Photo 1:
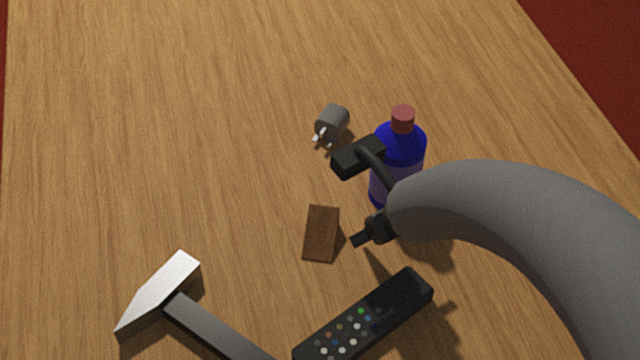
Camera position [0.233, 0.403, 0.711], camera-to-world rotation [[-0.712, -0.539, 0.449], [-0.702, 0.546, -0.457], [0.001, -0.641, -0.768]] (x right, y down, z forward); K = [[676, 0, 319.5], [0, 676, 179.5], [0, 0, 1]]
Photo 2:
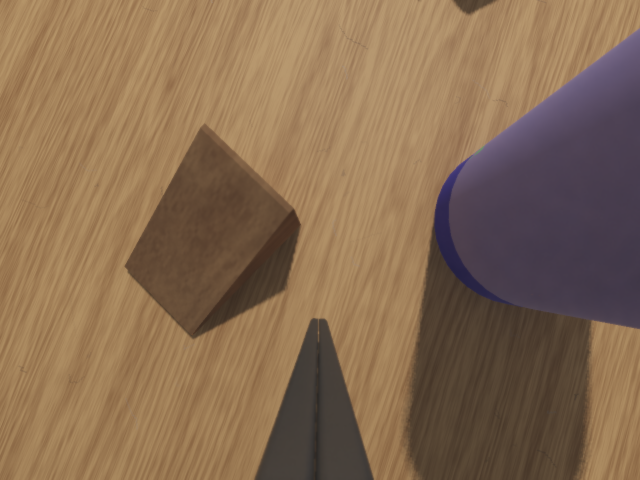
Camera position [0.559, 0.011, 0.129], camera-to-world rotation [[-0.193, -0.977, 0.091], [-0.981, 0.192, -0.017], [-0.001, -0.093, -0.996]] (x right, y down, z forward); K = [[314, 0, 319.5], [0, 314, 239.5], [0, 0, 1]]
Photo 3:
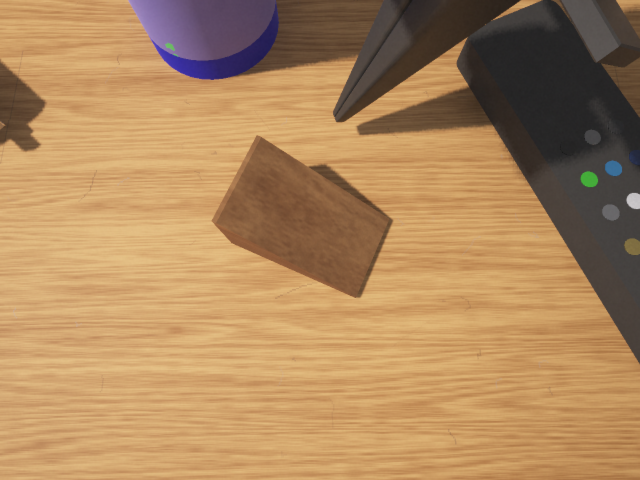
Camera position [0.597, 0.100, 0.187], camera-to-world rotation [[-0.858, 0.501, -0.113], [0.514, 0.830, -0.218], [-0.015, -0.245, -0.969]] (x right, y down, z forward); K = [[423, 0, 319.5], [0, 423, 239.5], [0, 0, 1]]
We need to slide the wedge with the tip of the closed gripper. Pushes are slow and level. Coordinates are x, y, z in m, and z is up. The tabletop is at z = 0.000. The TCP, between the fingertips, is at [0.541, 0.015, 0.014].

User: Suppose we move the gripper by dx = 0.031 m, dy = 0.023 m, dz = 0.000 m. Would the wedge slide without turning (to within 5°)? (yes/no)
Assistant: yes
